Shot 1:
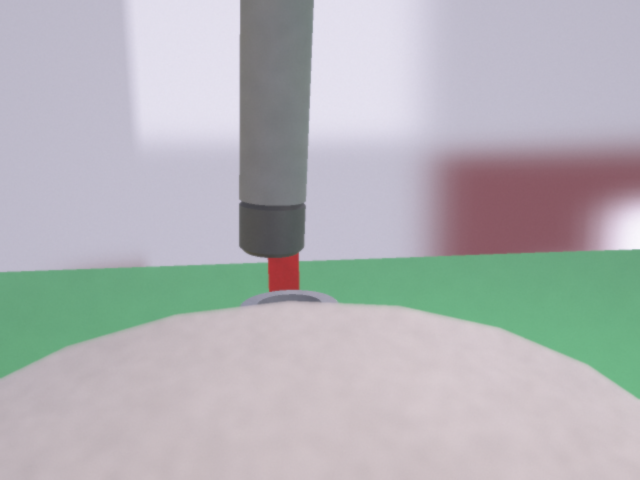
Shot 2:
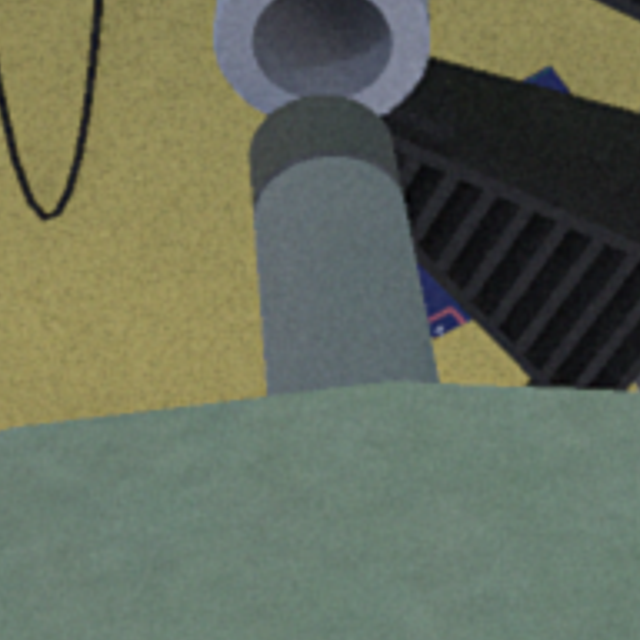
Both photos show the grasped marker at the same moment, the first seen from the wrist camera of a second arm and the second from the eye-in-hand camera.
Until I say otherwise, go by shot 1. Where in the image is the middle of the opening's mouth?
(289, 303)
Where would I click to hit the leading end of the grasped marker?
(271, 250)
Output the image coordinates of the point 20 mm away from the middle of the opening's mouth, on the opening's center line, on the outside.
(286, 208)
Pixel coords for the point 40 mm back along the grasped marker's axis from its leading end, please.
(276, 37)
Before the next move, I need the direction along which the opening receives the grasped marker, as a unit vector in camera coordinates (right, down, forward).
[0.02, 0.98, 0.18]
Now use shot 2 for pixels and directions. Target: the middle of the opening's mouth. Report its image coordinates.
(322, 43)
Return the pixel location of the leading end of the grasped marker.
(320, 147)
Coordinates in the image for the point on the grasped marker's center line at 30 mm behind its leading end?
(351, 376)
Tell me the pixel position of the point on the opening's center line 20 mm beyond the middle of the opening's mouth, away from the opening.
(319, 171)
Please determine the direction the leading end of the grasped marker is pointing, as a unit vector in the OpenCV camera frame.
[-0.17, -0.59, 0.79]
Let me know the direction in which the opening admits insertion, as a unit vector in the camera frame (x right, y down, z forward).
[-0.08, -0.61, 0.79]
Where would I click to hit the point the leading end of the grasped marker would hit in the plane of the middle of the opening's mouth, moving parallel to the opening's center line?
(322, 74)
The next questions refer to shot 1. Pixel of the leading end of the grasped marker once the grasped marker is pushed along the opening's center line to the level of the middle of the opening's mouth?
(273, 306)
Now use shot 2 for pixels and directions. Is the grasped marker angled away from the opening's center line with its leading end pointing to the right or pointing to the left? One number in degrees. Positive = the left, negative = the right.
5
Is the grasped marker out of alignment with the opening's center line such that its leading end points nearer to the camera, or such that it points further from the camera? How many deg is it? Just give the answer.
further, 1°
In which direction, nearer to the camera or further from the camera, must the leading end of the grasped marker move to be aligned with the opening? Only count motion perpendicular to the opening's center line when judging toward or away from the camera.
nearer
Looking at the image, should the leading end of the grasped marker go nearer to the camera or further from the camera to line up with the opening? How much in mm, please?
nearer, 3.5 mm
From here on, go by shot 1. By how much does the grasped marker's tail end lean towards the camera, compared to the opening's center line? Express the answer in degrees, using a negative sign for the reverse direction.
5
